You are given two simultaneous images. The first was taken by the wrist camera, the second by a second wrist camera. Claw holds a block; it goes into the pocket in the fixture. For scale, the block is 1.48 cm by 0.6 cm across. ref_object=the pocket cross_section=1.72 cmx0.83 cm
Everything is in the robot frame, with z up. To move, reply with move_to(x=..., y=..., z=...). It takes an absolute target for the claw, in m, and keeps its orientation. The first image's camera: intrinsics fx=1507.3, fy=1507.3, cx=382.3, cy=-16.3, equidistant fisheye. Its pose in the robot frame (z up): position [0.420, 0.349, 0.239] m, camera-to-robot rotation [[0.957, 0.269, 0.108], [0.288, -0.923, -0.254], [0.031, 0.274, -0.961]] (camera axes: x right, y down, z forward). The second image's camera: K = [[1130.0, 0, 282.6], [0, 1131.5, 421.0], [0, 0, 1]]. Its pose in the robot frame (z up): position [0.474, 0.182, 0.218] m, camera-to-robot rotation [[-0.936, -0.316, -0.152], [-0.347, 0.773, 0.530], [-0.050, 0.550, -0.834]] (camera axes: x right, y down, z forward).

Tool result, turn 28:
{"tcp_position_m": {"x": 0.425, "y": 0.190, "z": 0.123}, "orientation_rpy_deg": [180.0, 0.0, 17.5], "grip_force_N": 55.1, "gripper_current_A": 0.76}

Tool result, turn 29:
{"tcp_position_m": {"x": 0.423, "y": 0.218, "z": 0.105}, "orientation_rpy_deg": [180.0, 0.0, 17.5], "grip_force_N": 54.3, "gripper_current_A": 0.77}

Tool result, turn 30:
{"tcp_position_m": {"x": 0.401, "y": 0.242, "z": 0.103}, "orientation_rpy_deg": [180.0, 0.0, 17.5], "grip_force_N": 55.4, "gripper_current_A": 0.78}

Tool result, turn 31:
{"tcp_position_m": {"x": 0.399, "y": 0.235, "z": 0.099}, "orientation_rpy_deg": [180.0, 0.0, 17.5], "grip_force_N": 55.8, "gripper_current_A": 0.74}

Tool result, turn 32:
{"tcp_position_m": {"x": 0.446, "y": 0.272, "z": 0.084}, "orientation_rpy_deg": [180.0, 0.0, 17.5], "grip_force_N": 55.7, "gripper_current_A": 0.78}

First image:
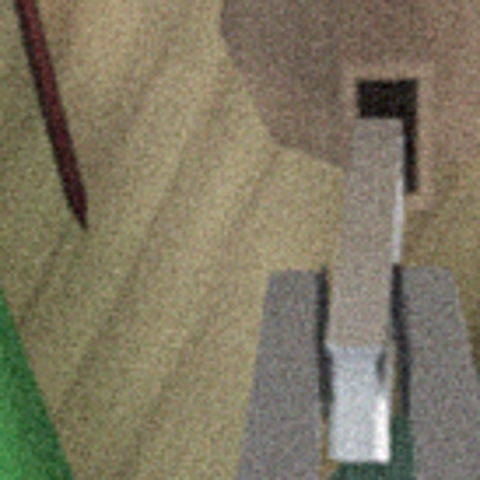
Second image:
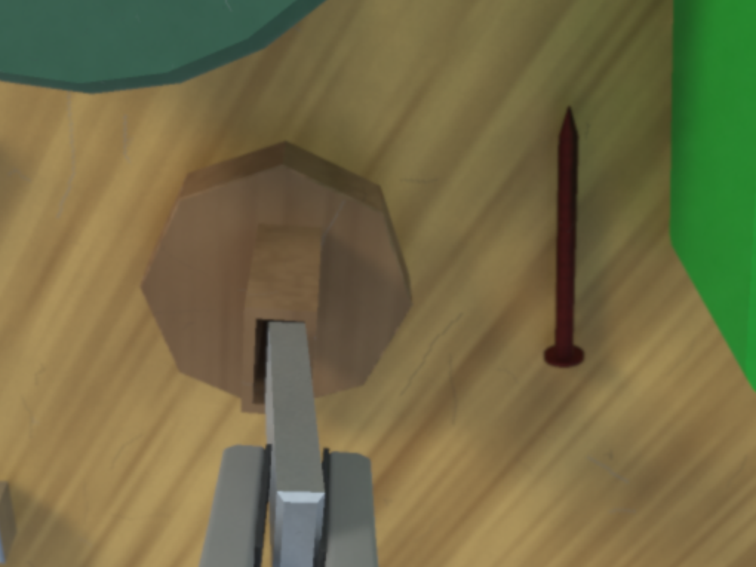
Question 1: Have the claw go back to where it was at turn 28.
move_to(x=0.425, y=0.190, z=0.123)
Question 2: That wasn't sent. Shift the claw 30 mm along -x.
move_to(x=0.416, y=0.272, z=0.084)
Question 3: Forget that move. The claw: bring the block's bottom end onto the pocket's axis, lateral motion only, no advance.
move_to(x=0.446, y=0.275, z=0.084)
